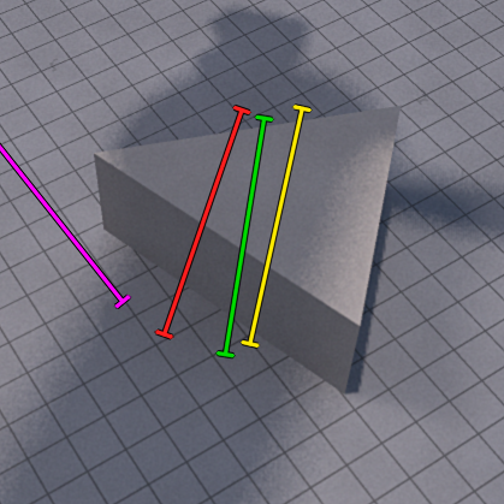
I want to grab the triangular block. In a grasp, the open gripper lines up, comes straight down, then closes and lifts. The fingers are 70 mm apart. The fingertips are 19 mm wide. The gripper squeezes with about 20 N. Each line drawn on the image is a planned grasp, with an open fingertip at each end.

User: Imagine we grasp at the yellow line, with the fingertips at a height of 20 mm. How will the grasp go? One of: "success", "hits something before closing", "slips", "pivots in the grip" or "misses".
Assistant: success
